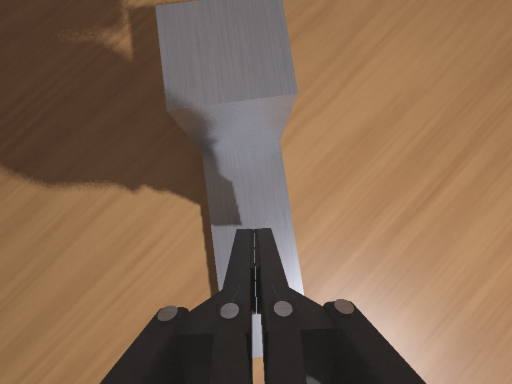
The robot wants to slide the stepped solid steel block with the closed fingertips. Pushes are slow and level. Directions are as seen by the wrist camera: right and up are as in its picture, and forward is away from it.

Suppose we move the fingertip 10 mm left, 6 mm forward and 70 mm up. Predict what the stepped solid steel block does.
It slides along with almost no turn.

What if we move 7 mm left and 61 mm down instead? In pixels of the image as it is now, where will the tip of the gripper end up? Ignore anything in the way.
(240, 376)

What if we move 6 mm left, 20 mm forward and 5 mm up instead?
(244, 230)

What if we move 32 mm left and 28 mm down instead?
(186, 307)

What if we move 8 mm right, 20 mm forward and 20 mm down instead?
(268, 273)
